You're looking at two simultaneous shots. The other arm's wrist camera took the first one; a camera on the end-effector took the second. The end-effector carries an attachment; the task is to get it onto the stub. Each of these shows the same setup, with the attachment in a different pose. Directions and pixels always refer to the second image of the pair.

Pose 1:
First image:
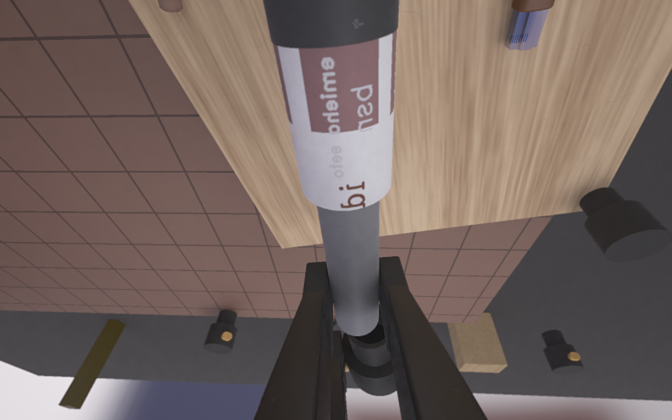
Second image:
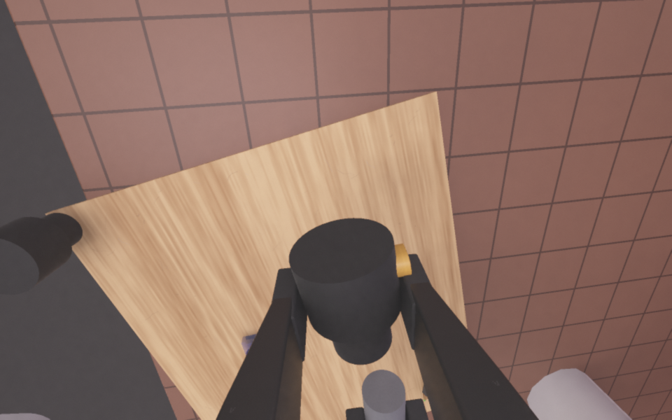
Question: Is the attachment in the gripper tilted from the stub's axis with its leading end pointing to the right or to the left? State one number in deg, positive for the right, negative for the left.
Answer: +5.3
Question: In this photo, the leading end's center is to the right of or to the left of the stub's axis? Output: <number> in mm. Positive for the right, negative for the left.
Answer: -6
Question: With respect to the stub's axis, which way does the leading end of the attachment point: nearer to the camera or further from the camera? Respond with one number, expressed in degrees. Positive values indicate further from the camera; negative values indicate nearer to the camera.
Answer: +0.2
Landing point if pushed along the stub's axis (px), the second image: [365, 373]
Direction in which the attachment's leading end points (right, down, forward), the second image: [0.20, 0.86, 0.47]
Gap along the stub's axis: 21 mm

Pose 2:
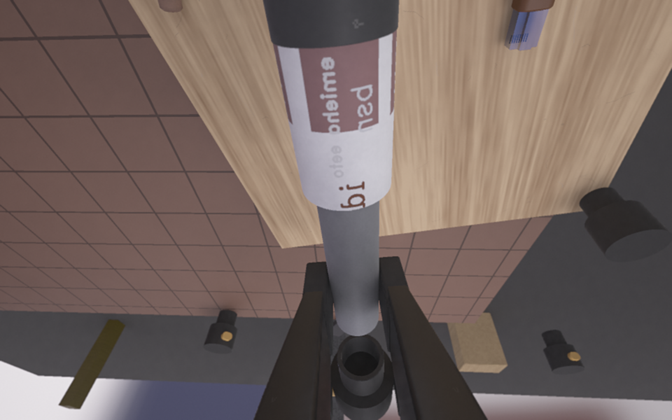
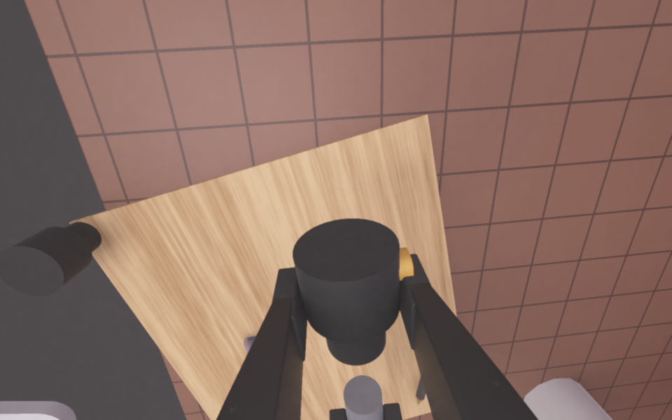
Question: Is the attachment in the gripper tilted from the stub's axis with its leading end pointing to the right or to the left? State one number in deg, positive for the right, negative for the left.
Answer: 0.0
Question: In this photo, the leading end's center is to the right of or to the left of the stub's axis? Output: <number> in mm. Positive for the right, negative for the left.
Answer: 0
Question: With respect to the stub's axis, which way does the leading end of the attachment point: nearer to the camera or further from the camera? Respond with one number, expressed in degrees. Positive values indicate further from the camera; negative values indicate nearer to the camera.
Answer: -0.1
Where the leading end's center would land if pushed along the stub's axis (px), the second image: [362, 393]
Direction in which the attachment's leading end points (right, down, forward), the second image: [0.11, 0.87, 0.47]
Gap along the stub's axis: 35 mm
